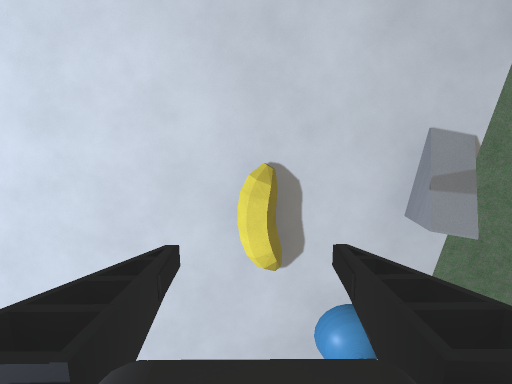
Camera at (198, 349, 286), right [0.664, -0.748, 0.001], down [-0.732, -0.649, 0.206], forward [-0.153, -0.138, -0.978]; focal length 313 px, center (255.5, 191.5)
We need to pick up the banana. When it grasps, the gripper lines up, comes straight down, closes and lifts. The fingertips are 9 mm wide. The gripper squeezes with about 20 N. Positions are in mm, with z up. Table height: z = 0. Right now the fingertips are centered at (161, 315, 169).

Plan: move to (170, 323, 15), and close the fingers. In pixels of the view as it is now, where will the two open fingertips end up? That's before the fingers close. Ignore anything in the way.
(221, 171) and (291, 170)

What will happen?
A finger catches its edge, and pushes it aside.

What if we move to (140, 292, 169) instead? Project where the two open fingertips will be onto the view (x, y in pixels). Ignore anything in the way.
(191, 324) and (336, 323)

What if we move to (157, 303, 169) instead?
(198, 280) and (348, 279)

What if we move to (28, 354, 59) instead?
(69, 286) and (146, 285)

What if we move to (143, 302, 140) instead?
(192, 273) and (312, 272)

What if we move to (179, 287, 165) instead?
(264, 263) and (411, 263)

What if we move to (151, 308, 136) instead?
(193, 251) and (313, 251)

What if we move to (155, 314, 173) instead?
(172, 272) and (328, 271)

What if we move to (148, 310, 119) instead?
(193, 241) and (302, 240)
